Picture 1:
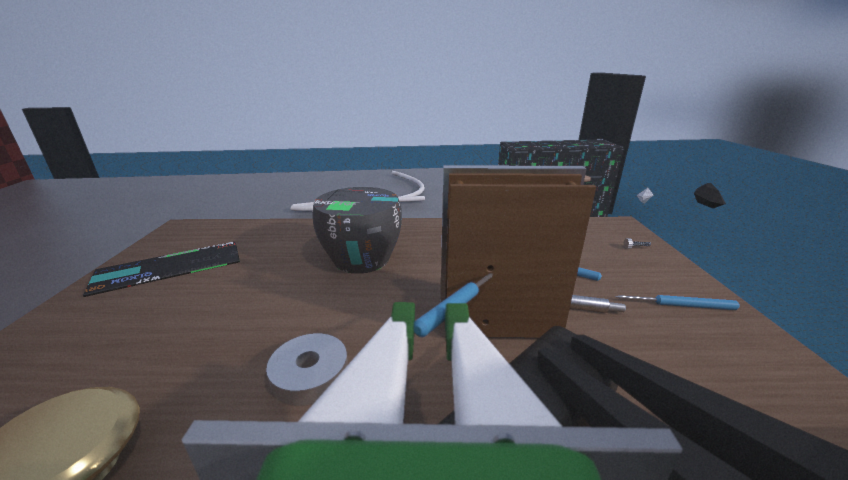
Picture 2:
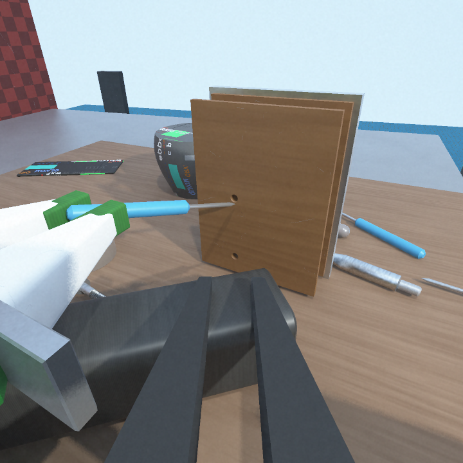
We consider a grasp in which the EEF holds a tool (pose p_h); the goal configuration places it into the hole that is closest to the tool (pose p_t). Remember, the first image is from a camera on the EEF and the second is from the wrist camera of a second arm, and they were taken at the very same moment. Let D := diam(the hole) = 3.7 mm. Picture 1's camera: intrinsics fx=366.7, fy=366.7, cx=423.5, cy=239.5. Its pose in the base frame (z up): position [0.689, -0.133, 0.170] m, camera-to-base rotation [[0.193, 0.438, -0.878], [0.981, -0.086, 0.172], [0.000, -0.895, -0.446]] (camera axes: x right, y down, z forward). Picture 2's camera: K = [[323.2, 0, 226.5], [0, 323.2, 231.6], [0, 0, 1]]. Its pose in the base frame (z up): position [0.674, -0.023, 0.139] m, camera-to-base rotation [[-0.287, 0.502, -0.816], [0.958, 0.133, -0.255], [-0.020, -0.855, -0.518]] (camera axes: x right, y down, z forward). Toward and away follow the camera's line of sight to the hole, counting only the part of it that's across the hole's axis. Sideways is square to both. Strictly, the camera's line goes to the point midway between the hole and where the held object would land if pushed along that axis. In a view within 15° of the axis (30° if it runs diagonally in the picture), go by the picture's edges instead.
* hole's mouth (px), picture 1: [490, 268]
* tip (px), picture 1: [492, 273]
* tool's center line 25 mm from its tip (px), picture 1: [474, 287]
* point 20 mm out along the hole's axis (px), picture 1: [496, 289]
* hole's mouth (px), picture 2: [234, 198]
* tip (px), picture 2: [235, 204]
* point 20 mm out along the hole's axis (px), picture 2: [214, 214]
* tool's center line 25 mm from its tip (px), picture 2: [191, 206]
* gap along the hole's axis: 1 mm
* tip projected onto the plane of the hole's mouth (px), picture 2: [236, 203]
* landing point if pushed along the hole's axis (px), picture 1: [492, 272]
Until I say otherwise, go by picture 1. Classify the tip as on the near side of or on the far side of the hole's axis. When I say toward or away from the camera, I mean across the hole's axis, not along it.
far side
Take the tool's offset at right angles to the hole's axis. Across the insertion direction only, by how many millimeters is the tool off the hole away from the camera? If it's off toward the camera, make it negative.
+3 mm
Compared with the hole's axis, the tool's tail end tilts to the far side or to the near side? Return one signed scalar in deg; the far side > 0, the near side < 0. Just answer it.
-22
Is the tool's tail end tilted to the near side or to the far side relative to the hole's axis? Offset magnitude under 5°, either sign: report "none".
near side
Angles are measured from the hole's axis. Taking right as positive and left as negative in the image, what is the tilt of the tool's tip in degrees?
23°
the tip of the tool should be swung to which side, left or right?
left
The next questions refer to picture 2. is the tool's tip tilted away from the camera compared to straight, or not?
no
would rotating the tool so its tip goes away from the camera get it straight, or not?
yes
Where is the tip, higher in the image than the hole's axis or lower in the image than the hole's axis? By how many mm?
lower, 2 mm
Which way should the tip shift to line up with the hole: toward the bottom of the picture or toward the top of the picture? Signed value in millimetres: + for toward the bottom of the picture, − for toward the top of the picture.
-2
